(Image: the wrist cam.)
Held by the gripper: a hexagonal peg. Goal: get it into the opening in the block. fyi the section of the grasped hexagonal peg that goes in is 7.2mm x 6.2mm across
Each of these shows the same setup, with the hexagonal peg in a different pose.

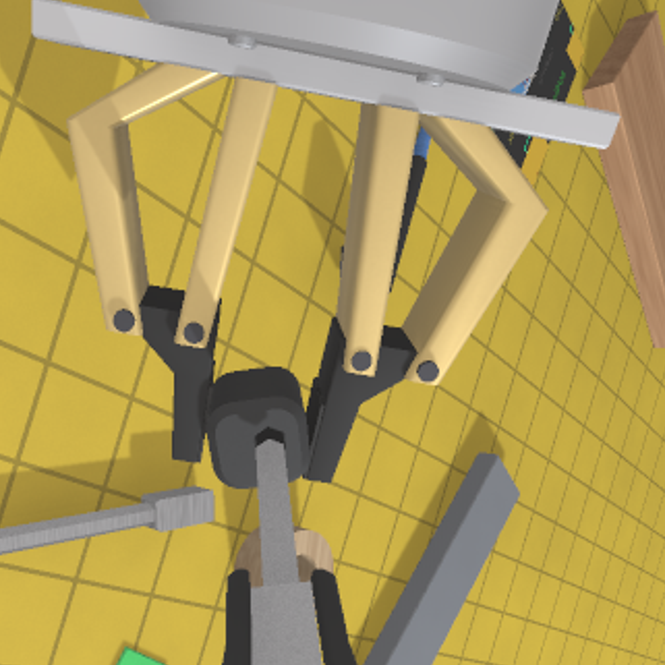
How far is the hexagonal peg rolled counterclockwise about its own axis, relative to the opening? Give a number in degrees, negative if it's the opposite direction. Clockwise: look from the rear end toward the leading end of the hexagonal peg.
0
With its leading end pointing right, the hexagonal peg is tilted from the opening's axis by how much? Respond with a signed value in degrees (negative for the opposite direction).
0
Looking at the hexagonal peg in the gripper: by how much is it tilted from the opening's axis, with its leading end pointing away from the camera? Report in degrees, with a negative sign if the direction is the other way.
-5
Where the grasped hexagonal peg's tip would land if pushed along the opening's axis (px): (269,442)

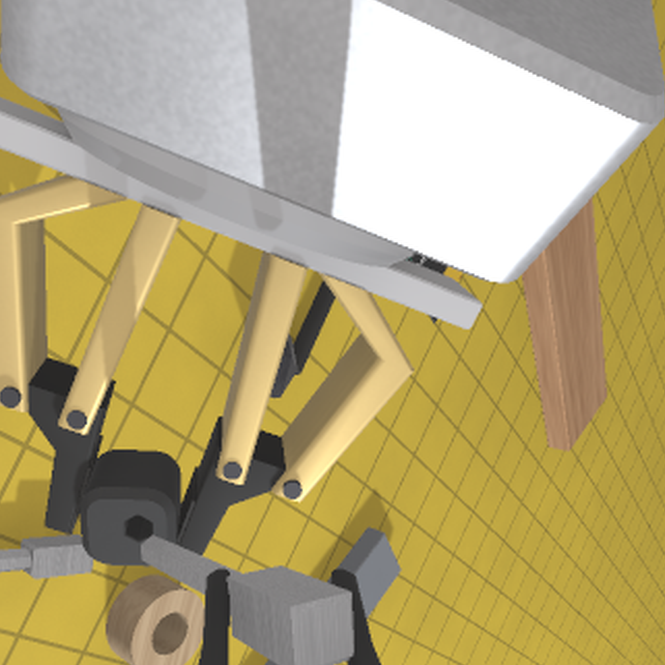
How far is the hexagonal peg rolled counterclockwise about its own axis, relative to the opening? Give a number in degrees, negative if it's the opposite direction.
2
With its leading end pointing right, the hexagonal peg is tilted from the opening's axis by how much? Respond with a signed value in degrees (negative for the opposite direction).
-20
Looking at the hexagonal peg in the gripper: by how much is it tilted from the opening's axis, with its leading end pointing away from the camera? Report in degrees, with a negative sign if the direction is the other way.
28
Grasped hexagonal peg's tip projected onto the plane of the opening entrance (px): (157,525)

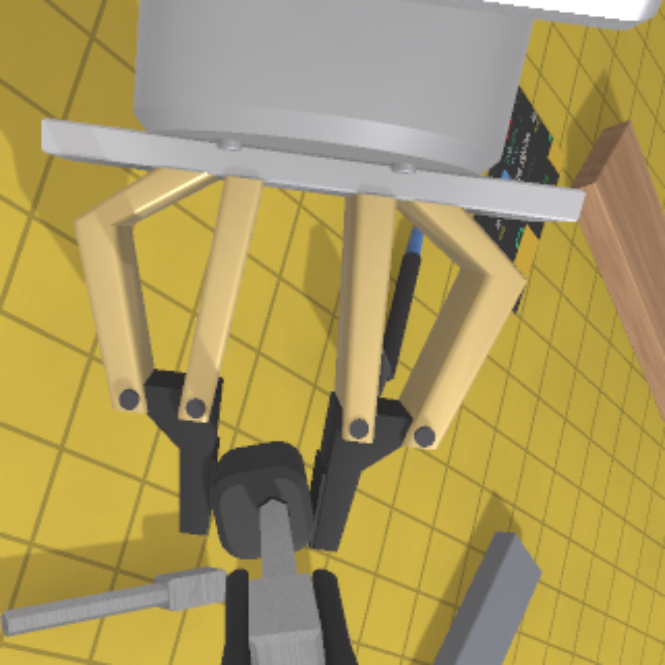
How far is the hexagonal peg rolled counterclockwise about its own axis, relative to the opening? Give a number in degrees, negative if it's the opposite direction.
-3
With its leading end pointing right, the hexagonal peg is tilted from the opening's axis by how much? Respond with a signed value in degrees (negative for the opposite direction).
-1
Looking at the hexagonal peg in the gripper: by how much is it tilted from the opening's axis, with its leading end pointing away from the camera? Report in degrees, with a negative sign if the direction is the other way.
5
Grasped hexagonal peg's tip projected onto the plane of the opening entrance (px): (273,511)

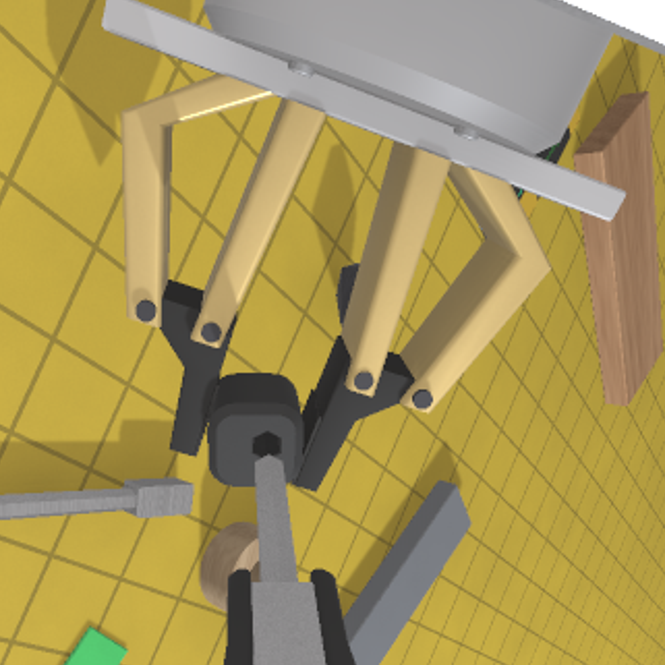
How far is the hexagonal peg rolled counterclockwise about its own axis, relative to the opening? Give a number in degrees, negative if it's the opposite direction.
0
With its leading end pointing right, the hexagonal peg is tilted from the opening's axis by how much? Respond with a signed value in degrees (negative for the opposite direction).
0
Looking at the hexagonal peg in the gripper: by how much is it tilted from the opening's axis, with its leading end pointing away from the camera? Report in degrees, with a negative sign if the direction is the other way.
0
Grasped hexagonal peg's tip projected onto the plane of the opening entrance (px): (266,445)

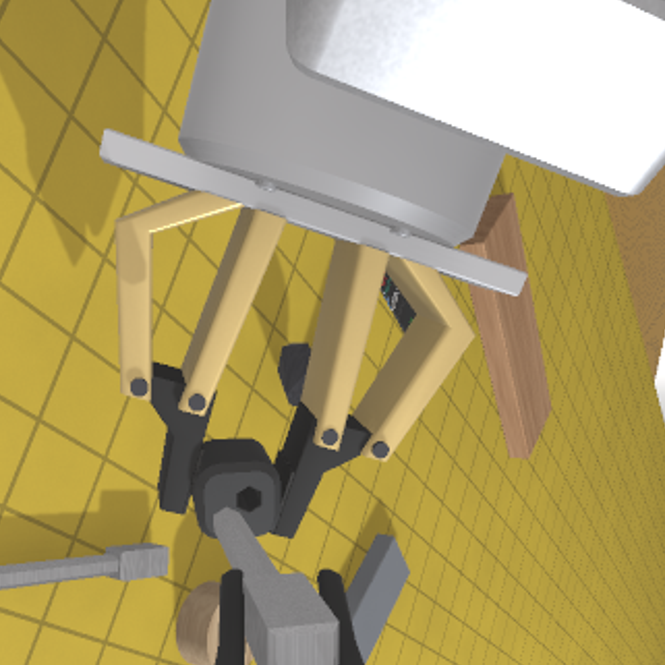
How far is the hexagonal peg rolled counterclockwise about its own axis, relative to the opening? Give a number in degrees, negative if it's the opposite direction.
-1
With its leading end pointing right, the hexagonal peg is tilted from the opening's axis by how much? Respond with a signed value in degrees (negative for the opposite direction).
-4
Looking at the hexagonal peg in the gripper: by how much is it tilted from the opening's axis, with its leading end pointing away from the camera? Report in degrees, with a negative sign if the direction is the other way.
8
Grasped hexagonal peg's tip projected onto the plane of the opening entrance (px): (214,480)

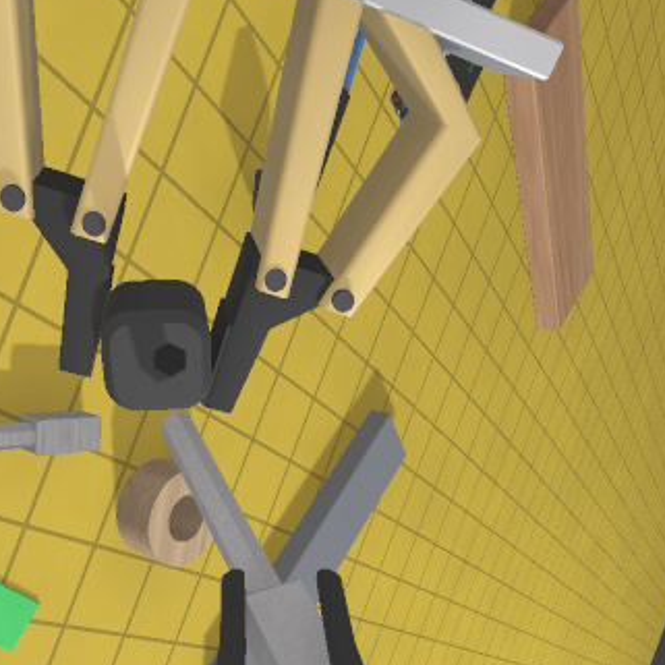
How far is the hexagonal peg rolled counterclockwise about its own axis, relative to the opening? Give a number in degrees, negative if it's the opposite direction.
0
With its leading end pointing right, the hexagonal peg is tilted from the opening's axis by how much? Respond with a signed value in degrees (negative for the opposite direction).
-17
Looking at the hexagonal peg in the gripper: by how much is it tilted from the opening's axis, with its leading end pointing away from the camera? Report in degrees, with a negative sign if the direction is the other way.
-13
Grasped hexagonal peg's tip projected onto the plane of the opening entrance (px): (174,409)

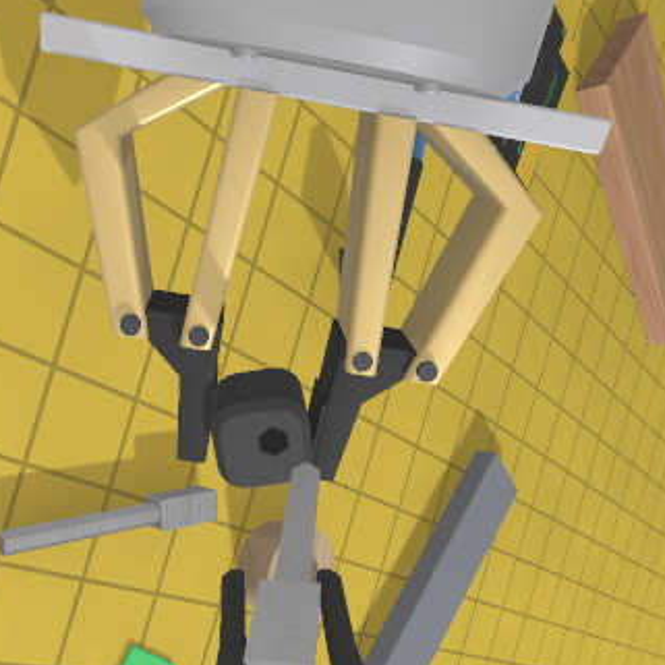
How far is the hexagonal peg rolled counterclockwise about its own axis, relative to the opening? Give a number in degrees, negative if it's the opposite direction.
-9
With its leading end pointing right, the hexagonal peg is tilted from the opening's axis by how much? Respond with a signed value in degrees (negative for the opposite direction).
8
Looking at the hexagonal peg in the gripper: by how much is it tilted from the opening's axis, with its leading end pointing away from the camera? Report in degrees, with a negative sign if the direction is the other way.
4
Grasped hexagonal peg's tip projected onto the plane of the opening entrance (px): (302,457)
